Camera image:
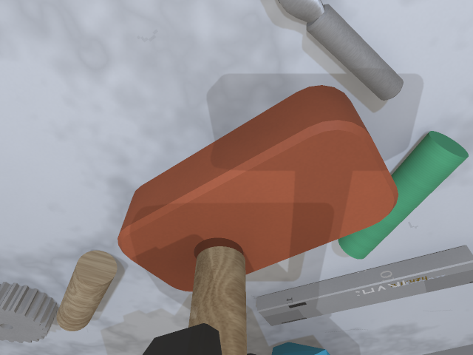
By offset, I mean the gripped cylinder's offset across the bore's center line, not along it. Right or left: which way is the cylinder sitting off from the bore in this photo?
right
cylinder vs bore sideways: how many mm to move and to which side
0.9 mm, left
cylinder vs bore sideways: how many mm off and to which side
0.9 mm, right
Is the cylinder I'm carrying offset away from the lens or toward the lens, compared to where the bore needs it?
It's offset away from the lens.
